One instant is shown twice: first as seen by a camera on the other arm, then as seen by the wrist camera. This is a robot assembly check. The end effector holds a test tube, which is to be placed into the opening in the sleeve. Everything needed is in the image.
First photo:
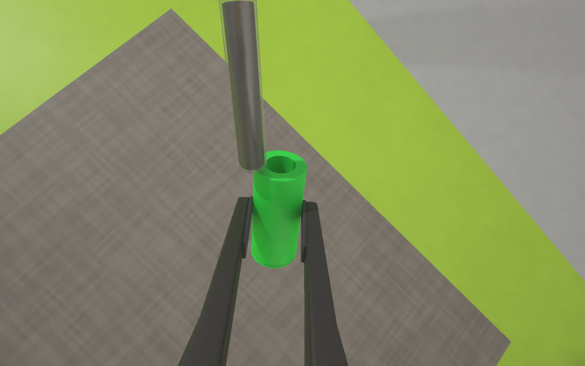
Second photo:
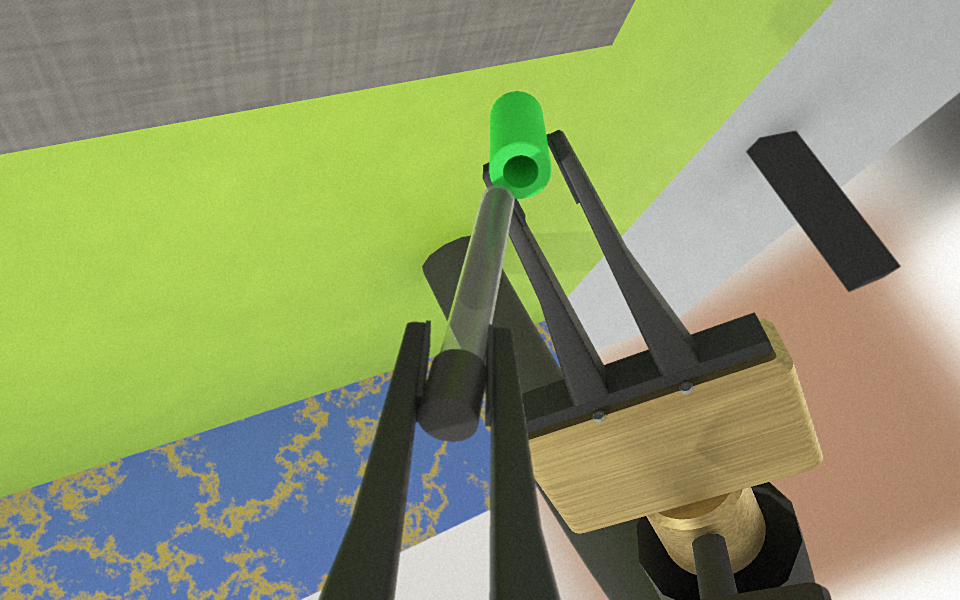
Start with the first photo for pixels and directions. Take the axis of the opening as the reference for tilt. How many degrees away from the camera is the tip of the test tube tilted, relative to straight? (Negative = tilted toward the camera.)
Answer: -3°

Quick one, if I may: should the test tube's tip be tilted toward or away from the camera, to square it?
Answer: Away

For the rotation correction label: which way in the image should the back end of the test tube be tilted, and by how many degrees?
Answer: Right, 6°

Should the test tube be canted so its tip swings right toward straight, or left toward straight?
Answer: Left

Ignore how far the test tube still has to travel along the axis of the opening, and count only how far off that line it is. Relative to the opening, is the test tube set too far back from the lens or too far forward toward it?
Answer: Too far forward toward the lens, 3.7 mm.

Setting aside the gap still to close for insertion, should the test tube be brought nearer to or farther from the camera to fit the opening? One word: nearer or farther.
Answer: farther
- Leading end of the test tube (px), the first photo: (252, 166)
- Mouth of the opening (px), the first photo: (280, 164)
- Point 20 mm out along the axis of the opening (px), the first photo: (284, 110)
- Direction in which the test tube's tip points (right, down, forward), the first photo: [0.02, 0.83, 0.56]
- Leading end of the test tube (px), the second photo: (498, 198)
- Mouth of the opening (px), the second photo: (520, 171)
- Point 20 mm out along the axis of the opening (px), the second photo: (523, 205)
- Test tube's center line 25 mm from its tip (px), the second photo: (488, 243)
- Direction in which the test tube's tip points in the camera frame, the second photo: [0.13, -0.59, 0.80]
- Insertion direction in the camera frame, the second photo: [0.02, -0.60, 0.80]
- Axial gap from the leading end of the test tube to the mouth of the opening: 1.2 mm
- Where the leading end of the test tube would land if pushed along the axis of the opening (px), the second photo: (498, 196)
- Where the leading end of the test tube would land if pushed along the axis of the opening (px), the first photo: (252, 169)

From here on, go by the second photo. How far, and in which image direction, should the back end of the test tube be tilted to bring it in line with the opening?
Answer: 7° to the right

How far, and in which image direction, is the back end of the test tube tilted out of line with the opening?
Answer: 7° to the left
